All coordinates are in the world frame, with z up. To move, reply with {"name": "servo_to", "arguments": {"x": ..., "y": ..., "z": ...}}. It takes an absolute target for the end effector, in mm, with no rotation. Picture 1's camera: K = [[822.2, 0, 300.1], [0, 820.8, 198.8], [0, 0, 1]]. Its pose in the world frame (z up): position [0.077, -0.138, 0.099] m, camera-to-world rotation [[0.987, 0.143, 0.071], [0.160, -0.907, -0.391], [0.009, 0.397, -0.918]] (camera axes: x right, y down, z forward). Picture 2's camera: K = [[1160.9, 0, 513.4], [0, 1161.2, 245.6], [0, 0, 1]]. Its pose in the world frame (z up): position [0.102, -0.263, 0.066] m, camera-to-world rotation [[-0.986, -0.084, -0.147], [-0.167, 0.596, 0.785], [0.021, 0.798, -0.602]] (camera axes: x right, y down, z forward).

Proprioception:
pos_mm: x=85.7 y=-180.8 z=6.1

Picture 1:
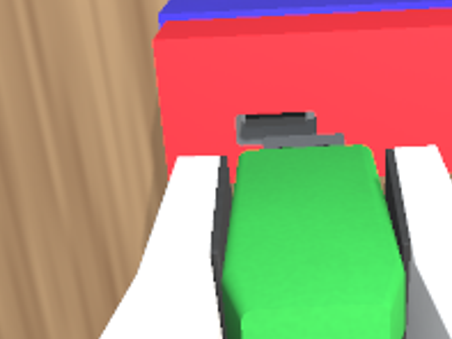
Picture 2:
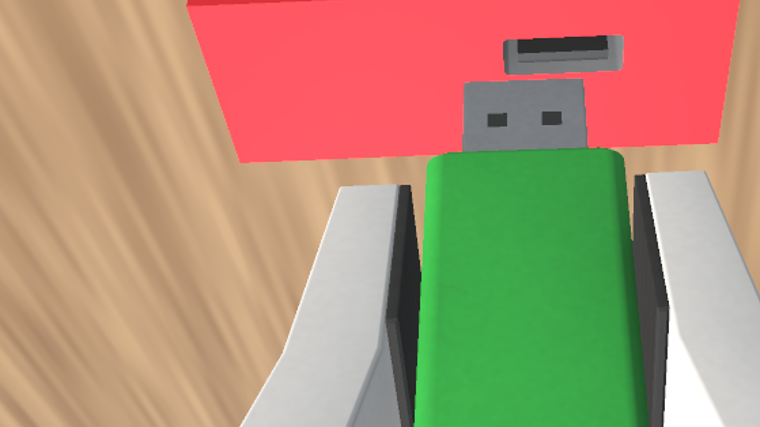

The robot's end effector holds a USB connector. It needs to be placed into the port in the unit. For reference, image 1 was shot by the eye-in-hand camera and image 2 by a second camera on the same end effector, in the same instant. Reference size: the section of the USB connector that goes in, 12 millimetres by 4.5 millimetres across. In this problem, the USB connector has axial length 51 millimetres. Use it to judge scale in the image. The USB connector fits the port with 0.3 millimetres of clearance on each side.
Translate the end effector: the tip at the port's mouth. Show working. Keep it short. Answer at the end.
Now at x=85.7 y=-180.8 z=6.1
Move by x=-4.4 y=0.2 z=-6.6
x: 85.7 - 4.4 = 81.3
y: -180.8 + 0.2 = -180.6
z: 6.1 - 6.6 = -0.5
Answer: {"name": "servo_to", "arguments": {"x": 81.3, "y": -180.6, "z": -0.5}}
